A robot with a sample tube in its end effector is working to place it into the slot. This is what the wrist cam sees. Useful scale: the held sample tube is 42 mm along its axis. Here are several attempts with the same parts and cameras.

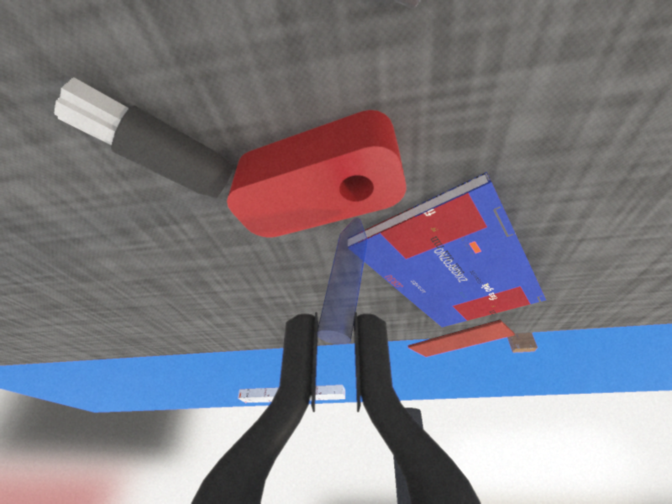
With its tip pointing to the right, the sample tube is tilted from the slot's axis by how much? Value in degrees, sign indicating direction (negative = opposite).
11

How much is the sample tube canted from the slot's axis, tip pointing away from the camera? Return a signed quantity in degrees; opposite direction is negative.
-1

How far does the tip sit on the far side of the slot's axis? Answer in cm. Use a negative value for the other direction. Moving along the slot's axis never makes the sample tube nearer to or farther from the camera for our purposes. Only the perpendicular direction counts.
0.93

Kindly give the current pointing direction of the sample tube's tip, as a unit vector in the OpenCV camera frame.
[0.19, -0.80, 0.57]

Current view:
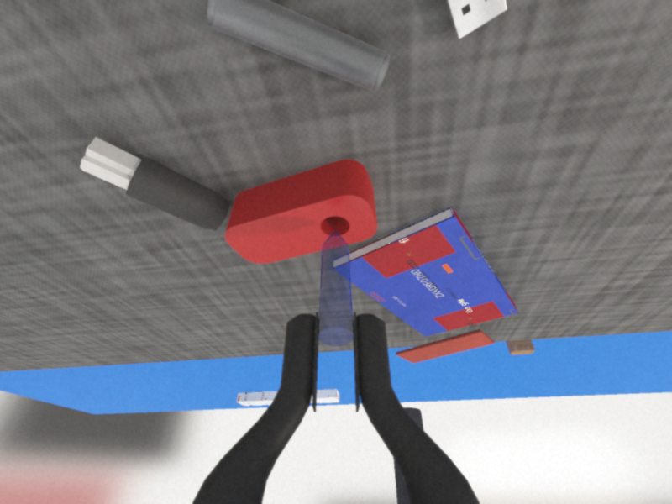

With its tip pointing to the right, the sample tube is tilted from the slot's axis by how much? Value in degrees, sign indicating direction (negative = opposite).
0

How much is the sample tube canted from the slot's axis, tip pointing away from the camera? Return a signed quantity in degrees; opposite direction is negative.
9

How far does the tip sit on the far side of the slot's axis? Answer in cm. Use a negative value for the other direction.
-0.43

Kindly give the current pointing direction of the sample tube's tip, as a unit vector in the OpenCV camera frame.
[-0.01, -0.69, 0.72]

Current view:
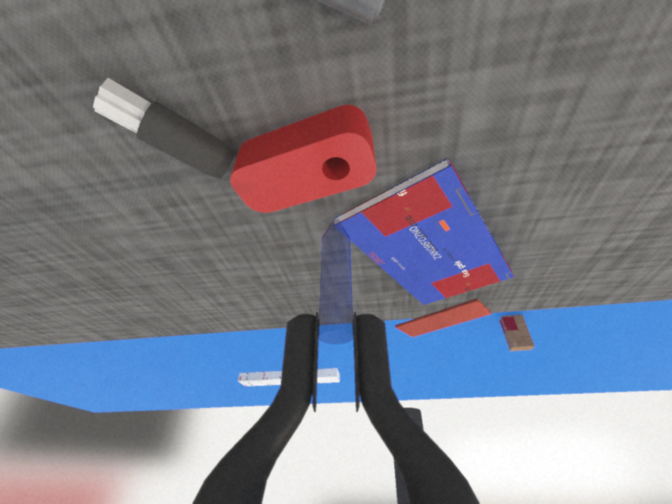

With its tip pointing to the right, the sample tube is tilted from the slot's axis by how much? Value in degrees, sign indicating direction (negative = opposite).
0

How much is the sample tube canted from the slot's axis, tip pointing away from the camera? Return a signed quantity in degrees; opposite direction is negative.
0

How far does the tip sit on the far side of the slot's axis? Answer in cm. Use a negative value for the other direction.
0.00

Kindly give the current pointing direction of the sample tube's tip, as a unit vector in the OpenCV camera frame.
[0.00, -0.79, 0.61]

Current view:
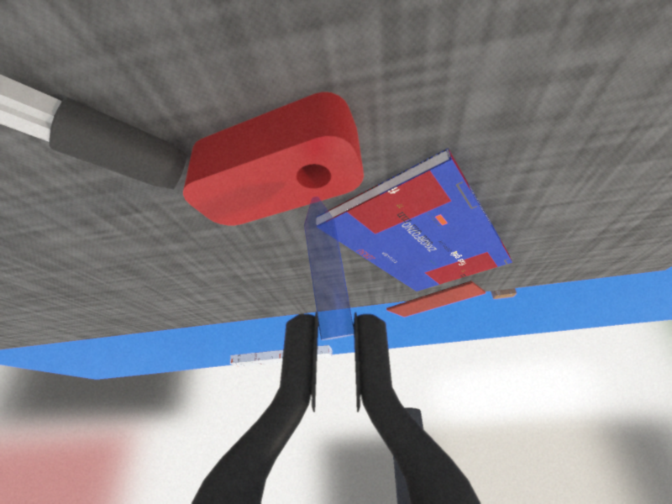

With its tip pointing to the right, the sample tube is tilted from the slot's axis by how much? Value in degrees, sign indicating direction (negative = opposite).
-6

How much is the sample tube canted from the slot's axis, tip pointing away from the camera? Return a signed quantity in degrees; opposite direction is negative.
-12

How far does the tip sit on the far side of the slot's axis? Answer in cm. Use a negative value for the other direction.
-0.01

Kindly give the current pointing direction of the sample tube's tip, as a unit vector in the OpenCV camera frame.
[-0.16, -0.94, 0.29]

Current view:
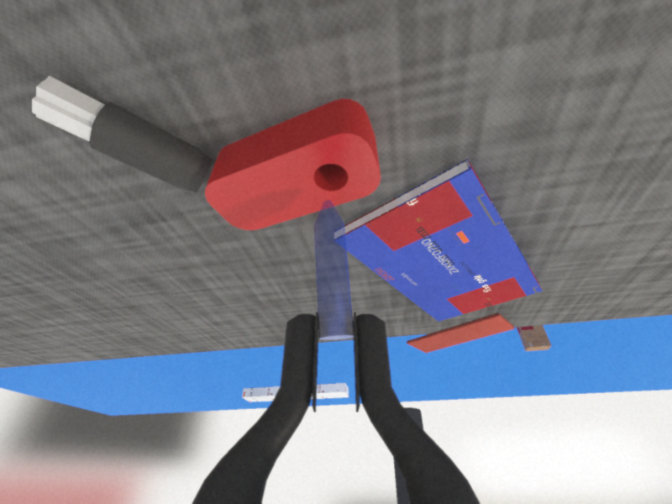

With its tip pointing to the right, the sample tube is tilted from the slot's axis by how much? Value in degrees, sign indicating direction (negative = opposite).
-4

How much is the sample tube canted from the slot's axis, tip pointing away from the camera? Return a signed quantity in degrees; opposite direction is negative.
-16

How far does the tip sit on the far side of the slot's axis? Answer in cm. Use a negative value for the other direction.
0.27

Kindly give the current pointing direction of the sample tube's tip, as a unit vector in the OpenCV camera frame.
[-0.07, -0.93, 0.37]

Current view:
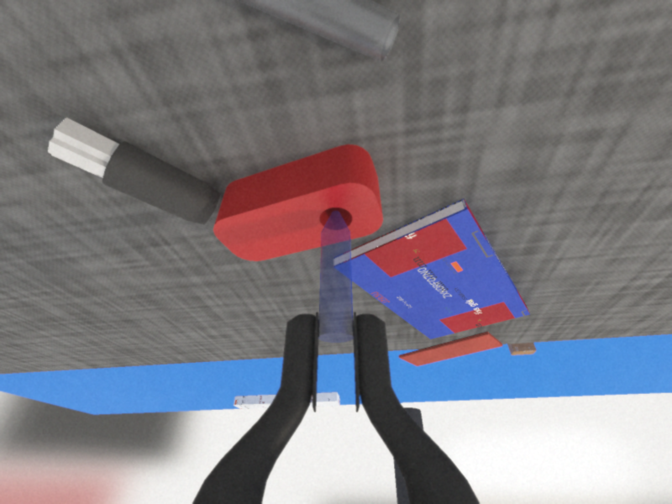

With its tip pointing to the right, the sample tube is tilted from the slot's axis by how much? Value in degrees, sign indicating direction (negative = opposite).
0

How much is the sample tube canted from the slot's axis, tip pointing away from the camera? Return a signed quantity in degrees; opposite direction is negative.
-6

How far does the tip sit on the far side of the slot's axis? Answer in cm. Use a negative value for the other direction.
-0.33

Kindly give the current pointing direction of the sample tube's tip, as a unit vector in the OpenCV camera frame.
[0.00, -0.86, 0.52]
